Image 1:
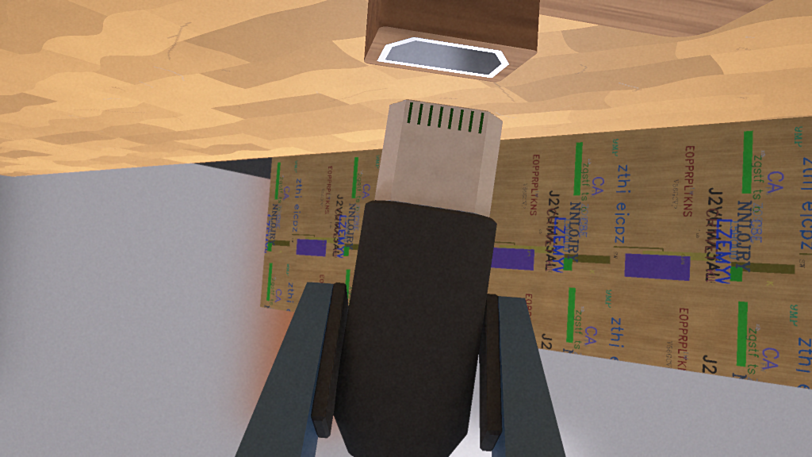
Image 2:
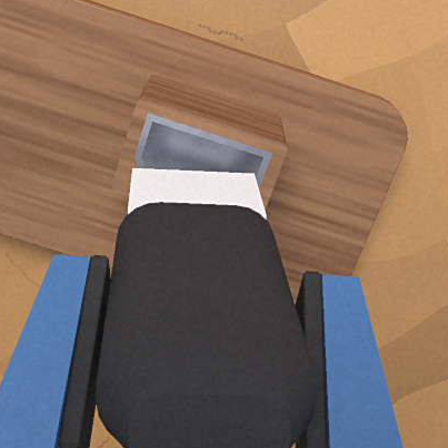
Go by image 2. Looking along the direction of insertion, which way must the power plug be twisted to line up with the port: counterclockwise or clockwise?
clockwise

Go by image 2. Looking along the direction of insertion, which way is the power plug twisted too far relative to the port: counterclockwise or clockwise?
counterclockwise

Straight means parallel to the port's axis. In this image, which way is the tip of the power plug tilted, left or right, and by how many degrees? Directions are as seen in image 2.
Left, 5 degrees

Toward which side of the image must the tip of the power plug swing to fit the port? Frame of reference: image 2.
Right

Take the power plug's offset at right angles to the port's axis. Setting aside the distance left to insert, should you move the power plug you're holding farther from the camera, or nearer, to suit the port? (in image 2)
Nearer

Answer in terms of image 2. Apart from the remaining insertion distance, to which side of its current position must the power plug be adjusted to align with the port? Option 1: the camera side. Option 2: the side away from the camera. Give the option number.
1
